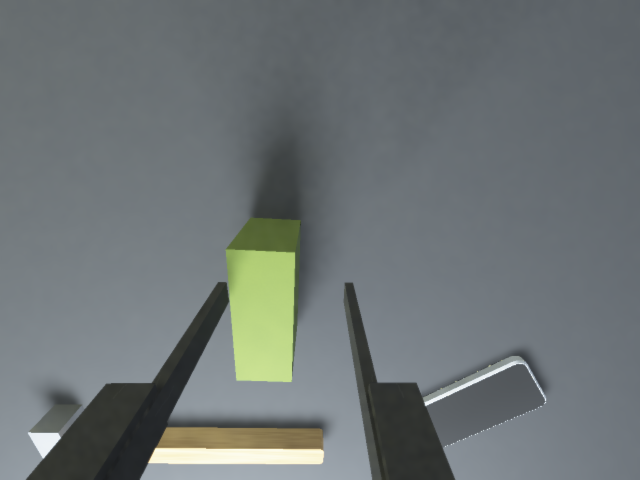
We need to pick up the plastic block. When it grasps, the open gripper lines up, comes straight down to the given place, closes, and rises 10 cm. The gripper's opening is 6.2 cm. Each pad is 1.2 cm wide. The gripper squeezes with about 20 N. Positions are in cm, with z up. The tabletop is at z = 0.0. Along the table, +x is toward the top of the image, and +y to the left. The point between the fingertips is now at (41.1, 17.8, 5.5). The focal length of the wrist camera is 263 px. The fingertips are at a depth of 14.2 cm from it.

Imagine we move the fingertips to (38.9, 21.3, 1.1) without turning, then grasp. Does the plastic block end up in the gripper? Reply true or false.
false

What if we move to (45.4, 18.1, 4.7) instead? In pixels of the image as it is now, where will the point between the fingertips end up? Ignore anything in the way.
(278, 210)

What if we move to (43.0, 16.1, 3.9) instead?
(317, 247)

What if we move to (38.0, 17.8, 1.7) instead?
(294, 299)

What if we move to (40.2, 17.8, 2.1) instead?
(292, 274)

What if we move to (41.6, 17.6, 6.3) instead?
(288, 292)

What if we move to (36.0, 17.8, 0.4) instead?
(295, 310)

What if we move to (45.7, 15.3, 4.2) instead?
(331, 201)
